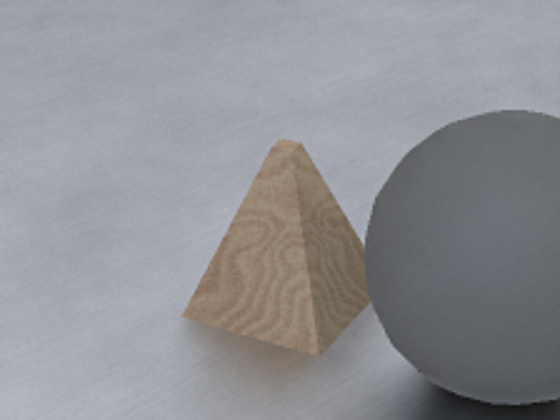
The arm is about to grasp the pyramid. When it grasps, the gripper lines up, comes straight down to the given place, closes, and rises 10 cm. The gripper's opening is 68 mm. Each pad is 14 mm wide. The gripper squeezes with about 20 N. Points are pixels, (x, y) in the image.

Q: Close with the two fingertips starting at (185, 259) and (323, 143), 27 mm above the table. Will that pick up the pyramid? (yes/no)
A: yes
